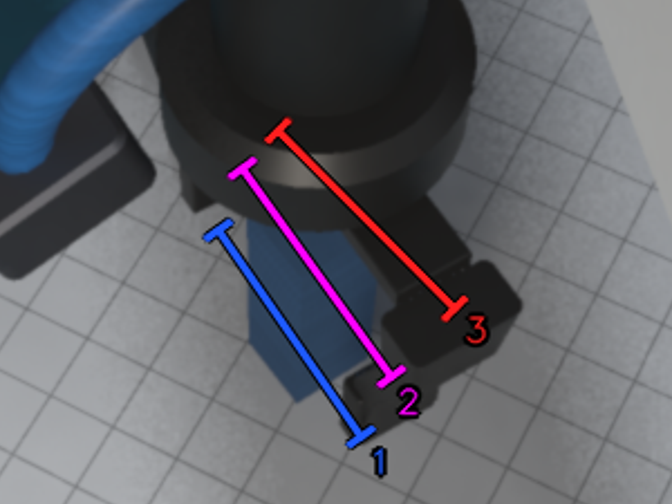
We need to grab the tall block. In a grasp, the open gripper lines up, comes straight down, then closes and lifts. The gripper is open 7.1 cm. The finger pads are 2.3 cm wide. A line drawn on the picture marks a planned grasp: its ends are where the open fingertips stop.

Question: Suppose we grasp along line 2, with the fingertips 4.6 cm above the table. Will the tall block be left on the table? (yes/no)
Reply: no
